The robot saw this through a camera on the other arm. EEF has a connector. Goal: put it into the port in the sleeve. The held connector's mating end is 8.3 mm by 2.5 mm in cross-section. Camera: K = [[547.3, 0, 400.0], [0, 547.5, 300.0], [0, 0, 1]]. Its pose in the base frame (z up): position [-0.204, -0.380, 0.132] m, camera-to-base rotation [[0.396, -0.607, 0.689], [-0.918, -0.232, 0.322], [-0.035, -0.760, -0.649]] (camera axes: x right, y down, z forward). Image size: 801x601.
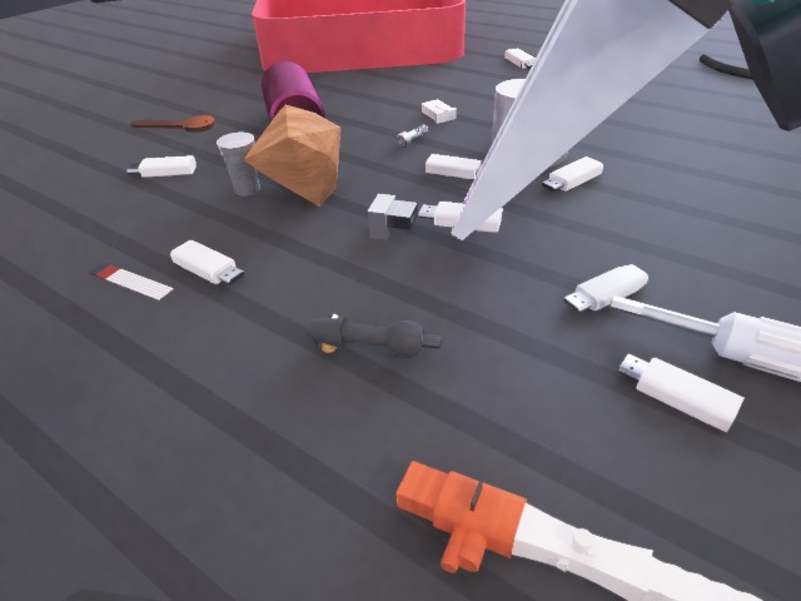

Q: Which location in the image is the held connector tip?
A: (420, 210)
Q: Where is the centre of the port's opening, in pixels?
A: (413, 216)
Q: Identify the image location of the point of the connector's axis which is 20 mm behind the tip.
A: (468, 216)
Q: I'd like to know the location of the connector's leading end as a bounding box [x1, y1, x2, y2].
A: [418, 204, 423, 217]
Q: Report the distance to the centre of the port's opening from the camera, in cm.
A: 23.3 cm
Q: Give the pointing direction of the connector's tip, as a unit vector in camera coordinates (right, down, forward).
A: [-0.96, -0.16, 0.24]
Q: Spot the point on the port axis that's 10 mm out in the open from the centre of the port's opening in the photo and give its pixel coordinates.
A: (436, 219)
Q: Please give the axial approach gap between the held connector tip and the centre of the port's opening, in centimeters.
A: 0.3
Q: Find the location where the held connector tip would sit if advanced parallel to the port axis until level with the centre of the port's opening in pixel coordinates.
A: (413, 210)
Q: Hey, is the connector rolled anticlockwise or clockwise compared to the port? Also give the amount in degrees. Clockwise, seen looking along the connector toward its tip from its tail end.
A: Hard to tell from this view: somewhere between 12° clockwise and 17° anticlockwise. I'd look again from closer, or from another side.
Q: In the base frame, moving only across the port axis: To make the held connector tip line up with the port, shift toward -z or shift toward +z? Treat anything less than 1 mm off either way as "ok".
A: -z
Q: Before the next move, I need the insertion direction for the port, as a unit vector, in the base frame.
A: [-0.12, 0.99, 0.00]
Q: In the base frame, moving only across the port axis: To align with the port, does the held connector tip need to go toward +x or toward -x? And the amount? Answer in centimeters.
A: 0.0 cm
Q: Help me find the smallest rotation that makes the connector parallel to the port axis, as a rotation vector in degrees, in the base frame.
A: [0, 0, 0]
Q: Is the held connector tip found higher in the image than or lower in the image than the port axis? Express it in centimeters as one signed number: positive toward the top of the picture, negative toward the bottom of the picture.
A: 0.3
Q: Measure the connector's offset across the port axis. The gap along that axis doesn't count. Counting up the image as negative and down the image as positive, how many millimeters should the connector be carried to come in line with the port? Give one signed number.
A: +3 mm
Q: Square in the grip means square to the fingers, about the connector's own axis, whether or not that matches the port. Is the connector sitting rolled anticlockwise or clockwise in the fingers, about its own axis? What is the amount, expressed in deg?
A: Hard to tell from this view: somewhere between 10° clockwise and 20° anticlockwise. A closer look or another angle would help.
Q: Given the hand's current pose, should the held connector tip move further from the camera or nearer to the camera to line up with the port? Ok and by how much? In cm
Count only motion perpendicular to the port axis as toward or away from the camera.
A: Hard to tell from this view: somewhere between 0.2 cm nearer and 0.8 cm further. I'd look again from closer, or from another side.
